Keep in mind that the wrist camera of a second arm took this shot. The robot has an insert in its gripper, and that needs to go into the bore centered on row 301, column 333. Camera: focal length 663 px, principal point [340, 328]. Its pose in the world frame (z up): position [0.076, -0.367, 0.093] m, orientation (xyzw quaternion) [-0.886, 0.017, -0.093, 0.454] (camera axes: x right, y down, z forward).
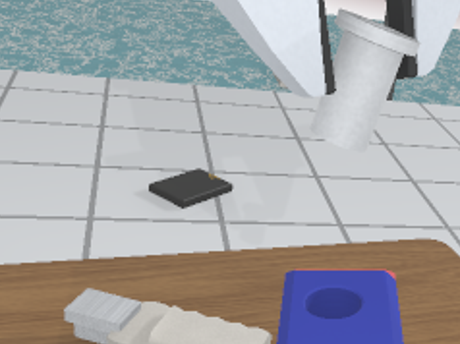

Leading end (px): [338, 138]
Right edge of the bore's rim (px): [361, 301]
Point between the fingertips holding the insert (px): [366, 85]
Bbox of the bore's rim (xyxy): [305, 286, 361, 317]
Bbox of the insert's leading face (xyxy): [310, 126, 366, 151]
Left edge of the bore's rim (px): [304, 301]
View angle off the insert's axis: 78 deg
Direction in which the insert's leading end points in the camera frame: [-0.35, 0.82, 0.45]
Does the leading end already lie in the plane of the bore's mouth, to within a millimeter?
No
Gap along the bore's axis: 26.7 mm
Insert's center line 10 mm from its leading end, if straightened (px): [338, 75]
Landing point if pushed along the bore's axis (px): [338, 278]
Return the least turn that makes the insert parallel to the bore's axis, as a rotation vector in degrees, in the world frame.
[5, -21, 1]
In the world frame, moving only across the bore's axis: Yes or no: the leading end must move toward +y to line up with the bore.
No
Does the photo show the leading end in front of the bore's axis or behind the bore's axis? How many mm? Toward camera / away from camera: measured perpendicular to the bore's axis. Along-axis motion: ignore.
7.8 mm behind
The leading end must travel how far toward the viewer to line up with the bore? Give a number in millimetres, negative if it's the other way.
7.8
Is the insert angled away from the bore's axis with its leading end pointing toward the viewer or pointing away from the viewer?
Toward
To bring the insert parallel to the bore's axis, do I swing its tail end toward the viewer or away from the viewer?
Toward
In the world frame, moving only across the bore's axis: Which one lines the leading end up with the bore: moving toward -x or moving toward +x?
-x
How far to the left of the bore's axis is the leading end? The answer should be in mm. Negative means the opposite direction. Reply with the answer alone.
-1.0
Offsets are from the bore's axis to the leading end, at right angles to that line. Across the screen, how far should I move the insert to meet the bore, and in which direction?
1.0 mm to the left
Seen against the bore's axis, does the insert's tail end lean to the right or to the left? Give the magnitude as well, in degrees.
21 deg right
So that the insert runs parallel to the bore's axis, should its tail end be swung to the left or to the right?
Left
